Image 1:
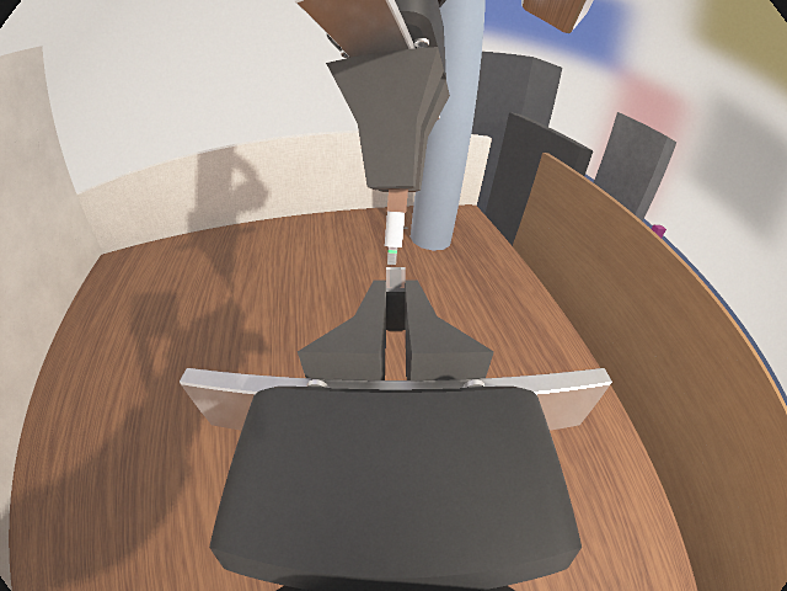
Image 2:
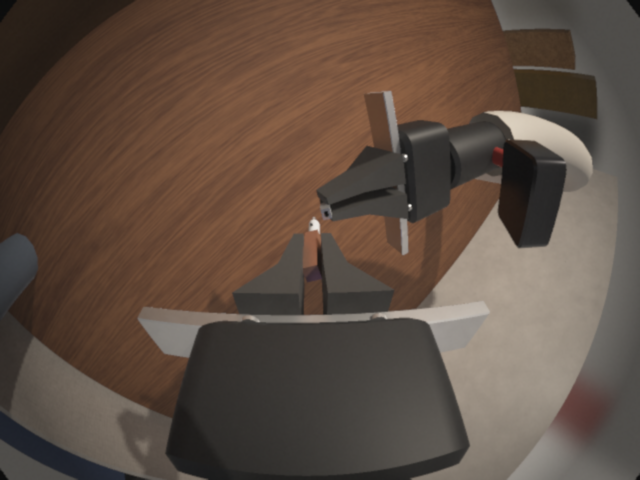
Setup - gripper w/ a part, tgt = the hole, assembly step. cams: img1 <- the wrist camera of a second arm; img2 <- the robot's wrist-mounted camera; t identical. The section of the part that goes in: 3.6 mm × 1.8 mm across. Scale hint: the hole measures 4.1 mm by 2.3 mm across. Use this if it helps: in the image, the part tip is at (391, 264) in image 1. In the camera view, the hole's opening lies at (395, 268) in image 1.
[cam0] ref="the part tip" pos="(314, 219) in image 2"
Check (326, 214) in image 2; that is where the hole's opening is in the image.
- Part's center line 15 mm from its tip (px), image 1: (394, 225)
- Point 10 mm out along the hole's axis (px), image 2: (327, 223)
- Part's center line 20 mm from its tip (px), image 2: (313, 236)
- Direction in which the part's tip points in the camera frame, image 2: [-0.01, -0.51, 0.86]
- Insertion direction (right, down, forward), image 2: [-0.04, -0.58, 0.82]
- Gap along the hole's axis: 0.3 mm
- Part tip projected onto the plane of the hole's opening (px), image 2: (314, 219)
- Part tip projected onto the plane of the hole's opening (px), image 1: (391, 265)

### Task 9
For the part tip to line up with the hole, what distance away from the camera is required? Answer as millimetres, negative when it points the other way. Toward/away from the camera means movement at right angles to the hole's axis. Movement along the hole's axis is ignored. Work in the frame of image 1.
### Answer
-7.2

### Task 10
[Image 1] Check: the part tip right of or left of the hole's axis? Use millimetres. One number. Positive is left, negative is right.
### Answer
1.5

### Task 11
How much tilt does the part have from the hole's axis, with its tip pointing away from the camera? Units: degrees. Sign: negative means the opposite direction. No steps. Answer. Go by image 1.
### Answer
-0.7

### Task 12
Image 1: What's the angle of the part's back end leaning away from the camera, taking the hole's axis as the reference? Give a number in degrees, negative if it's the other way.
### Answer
0.7

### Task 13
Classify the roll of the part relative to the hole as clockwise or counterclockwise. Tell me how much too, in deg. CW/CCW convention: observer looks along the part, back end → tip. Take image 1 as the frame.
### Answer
Hard to tell from this view: probably between 23.0° clockwise and 14.0° counterclockwise. A closer look or another angle would help.

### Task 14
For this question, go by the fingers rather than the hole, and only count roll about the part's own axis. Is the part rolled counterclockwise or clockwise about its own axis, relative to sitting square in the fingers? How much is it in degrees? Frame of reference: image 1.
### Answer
Hard to tell from this view: probably between 0.0° and 37.0° counterclockwise. I'd look again from closer, or from another side.

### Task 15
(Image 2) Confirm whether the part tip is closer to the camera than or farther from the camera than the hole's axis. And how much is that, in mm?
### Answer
2.9 mm farther

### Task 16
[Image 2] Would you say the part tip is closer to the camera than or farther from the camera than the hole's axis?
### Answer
Farther
